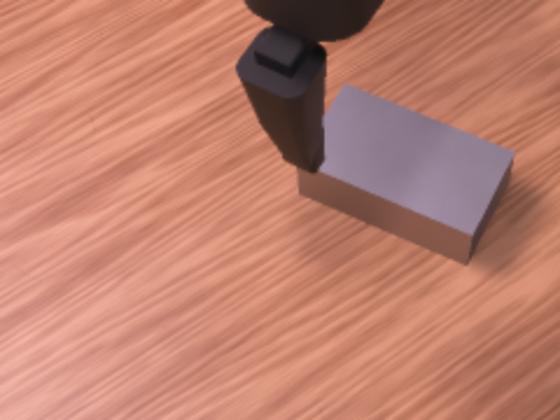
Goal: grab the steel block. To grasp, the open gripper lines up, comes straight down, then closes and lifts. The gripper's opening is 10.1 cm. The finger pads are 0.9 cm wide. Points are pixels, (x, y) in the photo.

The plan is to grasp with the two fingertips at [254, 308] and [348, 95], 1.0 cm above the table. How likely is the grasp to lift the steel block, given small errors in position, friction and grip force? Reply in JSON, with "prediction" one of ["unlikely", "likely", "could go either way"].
{"prediction": "unlikely"}
